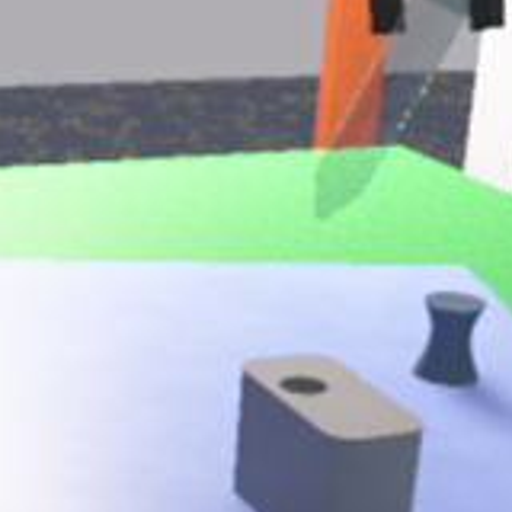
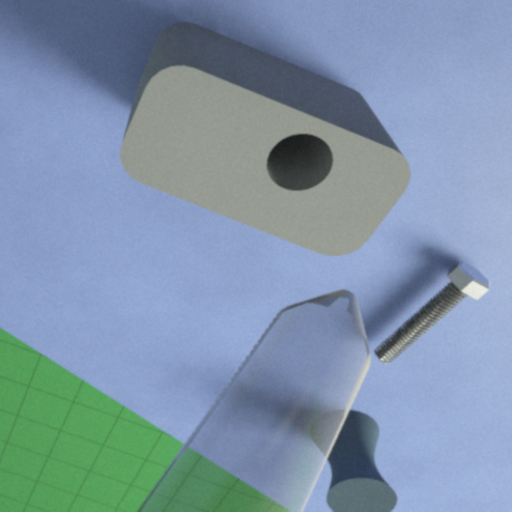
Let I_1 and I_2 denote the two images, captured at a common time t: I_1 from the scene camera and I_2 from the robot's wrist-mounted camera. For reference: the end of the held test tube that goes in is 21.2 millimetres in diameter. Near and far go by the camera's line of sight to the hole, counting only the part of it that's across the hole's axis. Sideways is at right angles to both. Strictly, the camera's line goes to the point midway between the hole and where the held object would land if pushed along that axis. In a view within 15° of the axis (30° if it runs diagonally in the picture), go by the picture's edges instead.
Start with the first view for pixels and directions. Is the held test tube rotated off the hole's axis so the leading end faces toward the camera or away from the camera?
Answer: Away
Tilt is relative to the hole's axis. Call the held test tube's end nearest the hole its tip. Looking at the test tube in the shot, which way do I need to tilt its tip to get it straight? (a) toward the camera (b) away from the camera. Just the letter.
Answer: a
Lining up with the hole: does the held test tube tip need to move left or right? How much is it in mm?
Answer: Right, 0.2 mm
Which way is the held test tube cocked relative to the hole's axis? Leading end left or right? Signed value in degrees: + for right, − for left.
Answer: -21
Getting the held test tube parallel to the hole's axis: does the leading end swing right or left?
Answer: Right
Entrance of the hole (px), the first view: (303, 385)
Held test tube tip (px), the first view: (318, 216)
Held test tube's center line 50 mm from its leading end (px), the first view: (375, 117)
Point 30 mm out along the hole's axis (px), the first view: (309, 318)
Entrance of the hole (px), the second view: (299, 162)
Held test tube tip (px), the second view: (345, 298)
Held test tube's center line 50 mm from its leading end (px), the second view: (260, 444)
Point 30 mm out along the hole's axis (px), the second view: (313, 206)
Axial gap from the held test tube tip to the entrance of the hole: 73.5 mm
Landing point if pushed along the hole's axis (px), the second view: (300, 163)
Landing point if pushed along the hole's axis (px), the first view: (303, 385)
